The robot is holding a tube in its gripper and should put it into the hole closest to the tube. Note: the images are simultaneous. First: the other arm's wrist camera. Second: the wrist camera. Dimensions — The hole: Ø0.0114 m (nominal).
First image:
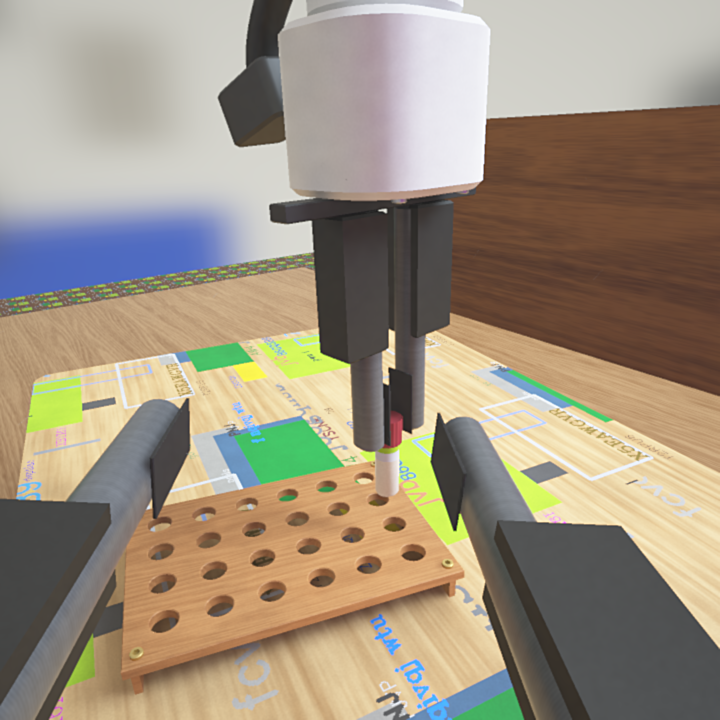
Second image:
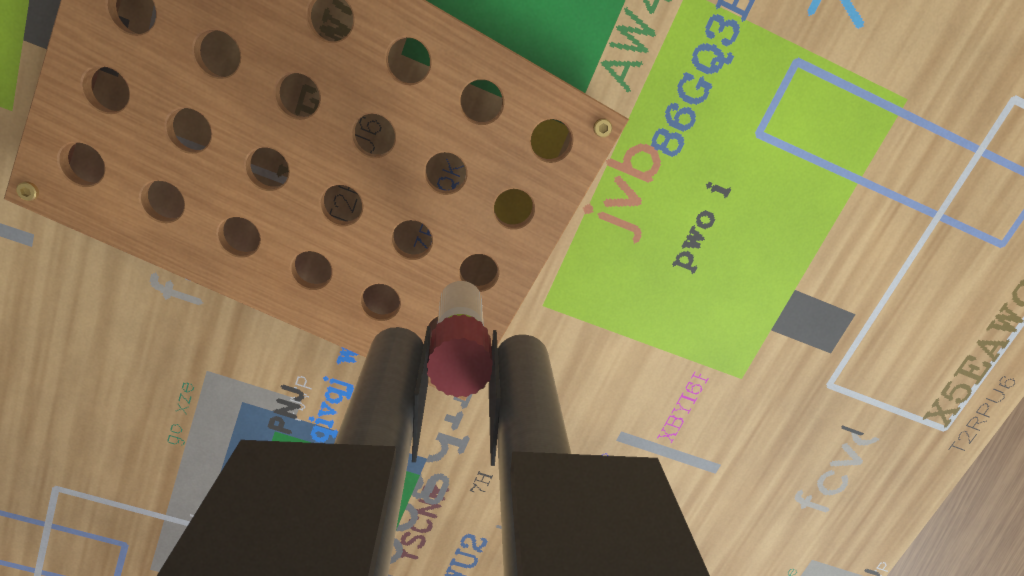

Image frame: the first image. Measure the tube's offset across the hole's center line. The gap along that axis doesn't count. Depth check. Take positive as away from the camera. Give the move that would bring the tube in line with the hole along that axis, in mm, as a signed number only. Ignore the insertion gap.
+4
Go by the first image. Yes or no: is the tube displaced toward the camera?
Yes
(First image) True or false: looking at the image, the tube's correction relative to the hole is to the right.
True
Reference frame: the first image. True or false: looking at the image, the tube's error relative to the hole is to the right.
False
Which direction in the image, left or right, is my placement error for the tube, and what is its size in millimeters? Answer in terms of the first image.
Left, 3 mm
